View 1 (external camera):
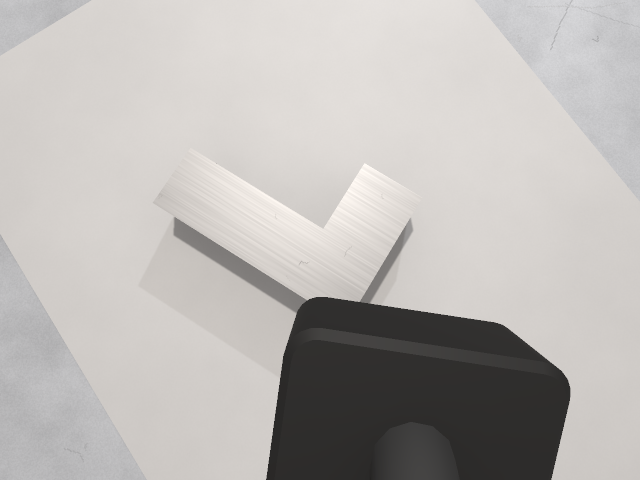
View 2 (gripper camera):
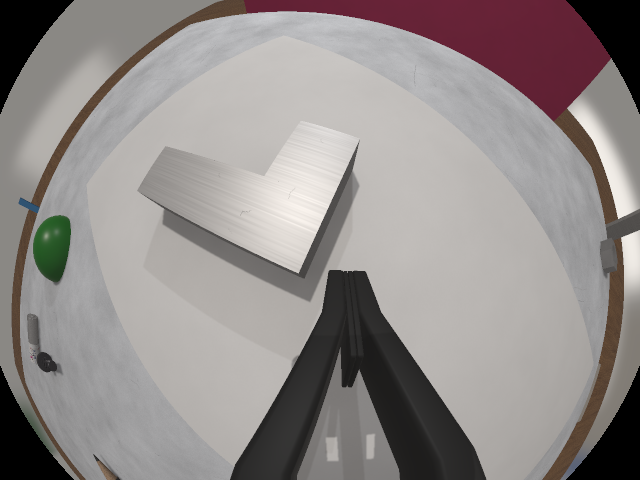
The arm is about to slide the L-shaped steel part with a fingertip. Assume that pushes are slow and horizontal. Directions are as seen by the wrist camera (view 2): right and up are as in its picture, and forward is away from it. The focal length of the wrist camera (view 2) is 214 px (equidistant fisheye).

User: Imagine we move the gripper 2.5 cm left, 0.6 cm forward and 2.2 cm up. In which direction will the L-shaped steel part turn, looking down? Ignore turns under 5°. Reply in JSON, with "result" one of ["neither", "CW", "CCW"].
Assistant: {"result": "neither"}
